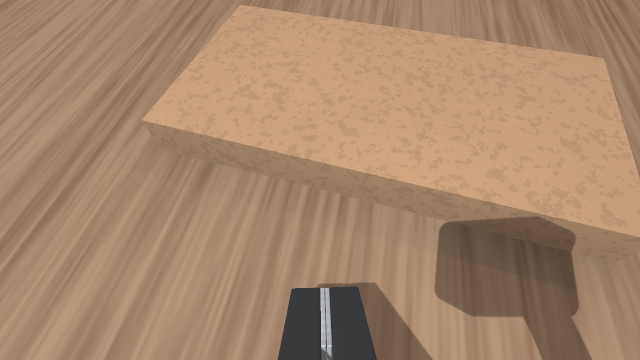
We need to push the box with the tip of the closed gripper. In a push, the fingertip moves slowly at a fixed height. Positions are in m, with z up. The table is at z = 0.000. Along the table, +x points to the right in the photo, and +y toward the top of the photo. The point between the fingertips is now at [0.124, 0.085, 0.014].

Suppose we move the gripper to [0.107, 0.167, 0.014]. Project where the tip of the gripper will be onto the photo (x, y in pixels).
[288, 126]

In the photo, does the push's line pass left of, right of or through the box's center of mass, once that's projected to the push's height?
Left of it

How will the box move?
It slides, and turns clockwise by about 15° (seen from above).
